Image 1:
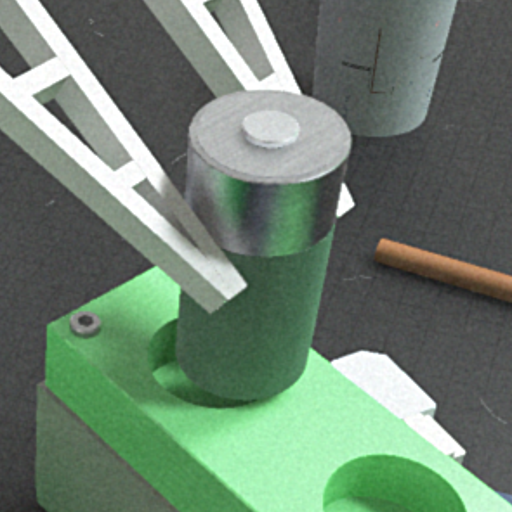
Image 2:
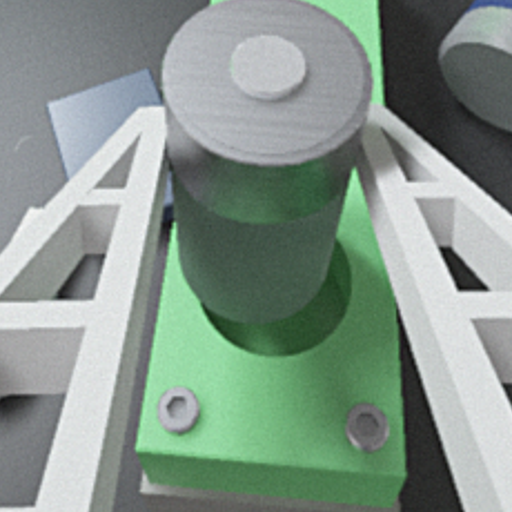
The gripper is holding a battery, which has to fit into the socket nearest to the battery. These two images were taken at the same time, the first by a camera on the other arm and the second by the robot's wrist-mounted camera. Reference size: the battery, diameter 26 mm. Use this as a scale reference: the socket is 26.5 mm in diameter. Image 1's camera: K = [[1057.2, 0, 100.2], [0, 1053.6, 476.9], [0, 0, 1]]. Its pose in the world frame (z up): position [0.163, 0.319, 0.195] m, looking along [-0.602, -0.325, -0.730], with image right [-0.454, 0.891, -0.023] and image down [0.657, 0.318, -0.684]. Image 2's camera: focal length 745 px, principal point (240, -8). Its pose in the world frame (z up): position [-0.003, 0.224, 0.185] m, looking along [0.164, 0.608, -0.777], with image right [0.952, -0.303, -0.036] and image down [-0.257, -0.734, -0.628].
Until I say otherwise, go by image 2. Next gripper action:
Tilt the battery's back end 3° left and 3° to the far side, pivoting on its tip. Move the battery 3 mm right and 4 mm to the near side. Then slide it straight in.
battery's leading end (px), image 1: (241, 352)
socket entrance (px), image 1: (213, 359)
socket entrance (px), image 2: (273, 275)
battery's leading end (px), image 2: (253, 246)
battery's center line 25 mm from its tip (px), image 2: (259, 172)
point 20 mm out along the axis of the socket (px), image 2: (274, 215)
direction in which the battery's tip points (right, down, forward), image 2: [-0.02, 0.68, 0.73]
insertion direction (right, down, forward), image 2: [0.02, 0.72, 0.69]
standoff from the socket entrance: 3 mm
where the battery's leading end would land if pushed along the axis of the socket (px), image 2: (253, 253)
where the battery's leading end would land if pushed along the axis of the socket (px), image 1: (239, 361)
